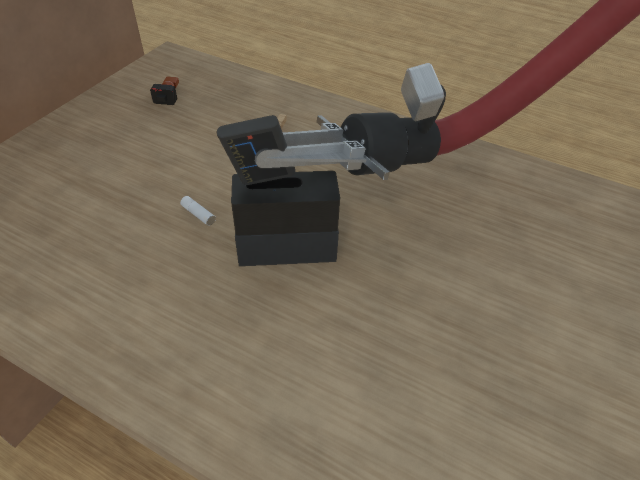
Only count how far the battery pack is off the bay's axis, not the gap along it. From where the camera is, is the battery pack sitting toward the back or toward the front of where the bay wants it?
front
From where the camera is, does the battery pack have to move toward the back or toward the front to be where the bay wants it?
back
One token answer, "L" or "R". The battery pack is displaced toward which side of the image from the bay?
L
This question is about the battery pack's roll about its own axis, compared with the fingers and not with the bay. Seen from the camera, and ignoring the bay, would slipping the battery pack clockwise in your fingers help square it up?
No
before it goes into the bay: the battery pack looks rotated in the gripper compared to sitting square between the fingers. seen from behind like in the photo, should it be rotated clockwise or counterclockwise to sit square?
counterclockwise
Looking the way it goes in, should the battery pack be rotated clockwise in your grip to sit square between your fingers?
No
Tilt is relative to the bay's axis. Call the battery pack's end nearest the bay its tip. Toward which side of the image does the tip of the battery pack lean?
Right
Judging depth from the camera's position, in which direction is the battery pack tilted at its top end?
Toward the camera's position
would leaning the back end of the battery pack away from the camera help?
yes
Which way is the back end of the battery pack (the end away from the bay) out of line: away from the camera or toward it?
Toward it
